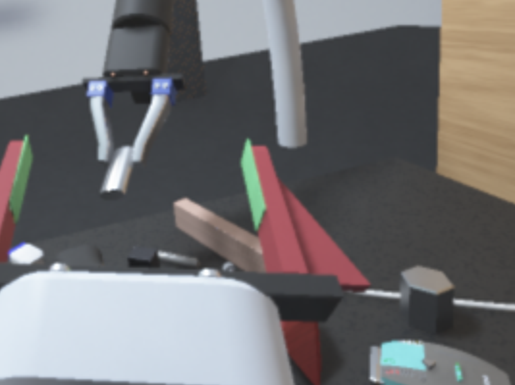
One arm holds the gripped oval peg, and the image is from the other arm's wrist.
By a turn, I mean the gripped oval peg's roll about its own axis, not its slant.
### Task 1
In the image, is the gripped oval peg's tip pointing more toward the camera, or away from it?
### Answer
Toward
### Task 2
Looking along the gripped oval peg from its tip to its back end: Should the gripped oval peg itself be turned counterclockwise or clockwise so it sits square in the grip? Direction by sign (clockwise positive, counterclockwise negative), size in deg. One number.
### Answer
+23
